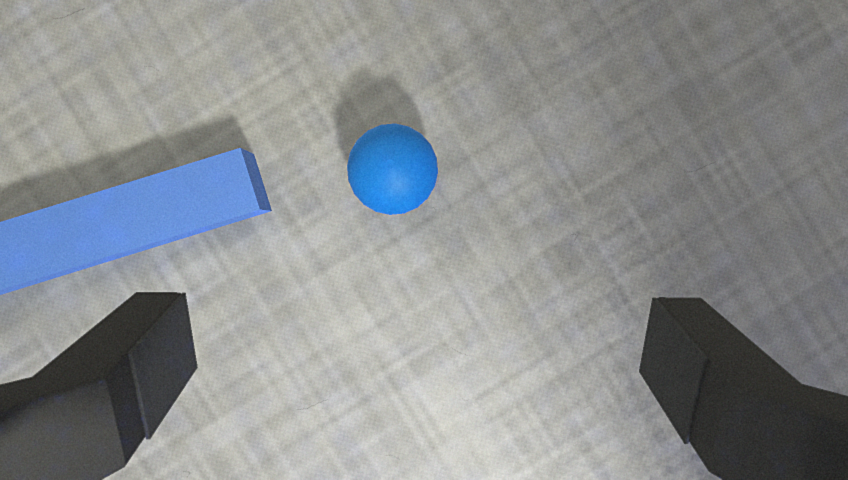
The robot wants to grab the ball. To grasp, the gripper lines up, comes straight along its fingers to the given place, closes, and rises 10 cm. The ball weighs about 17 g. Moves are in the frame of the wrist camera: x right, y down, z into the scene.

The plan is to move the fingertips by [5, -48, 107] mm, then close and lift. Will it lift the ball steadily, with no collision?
Yes.

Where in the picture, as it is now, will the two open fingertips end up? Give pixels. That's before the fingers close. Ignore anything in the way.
[316, 170] and [552, 173]

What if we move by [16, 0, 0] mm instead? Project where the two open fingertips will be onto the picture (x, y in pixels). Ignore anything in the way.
[265, 330] and [717, 335]

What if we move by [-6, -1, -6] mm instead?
[148, 330] and [627, 334]

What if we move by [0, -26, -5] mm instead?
[180, 206] and [655, 212]

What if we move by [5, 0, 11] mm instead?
[234, 323] and [648, 327]

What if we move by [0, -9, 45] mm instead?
[257, 274] and [583, 278]

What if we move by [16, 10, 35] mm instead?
[302, 347] and [649, 350]

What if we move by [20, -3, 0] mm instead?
[284, 316] and [736, 321]
